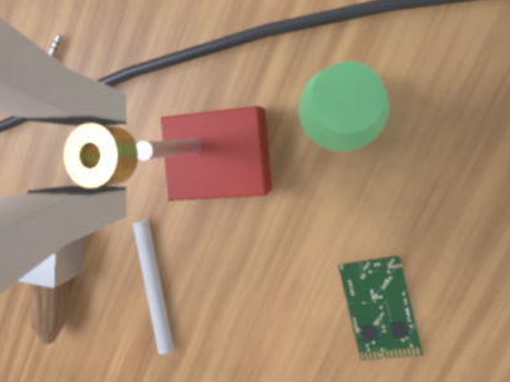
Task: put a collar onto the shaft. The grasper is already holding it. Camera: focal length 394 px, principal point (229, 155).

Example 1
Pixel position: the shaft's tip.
(143, 150)
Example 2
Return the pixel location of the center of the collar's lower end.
(114, 155)
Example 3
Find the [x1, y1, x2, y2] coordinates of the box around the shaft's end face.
[135, 141, 152, 159]
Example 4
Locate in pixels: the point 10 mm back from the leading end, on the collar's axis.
(92, 155)
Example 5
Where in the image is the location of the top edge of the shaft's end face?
(142, 141)
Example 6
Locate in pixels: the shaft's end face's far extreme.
(135, 151)
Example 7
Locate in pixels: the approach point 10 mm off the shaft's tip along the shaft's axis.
(129, 152)
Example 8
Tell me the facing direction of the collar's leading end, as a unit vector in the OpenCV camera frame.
[0.35, 0.00, 0.94]
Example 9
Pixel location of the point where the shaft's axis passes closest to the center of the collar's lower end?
(116, 153)
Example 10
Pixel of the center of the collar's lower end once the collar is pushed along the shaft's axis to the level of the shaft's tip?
(141, 152)
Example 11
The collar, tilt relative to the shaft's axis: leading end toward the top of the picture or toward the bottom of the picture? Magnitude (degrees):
4 degrees down
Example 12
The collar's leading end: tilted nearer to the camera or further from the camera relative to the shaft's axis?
Nearer
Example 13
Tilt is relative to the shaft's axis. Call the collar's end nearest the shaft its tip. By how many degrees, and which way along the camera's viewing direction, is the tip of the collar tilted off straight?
5° toward the camera
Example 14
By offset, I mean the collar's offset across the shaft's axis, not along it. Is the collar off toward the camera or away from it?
away
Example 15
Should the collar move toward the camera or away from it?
toward
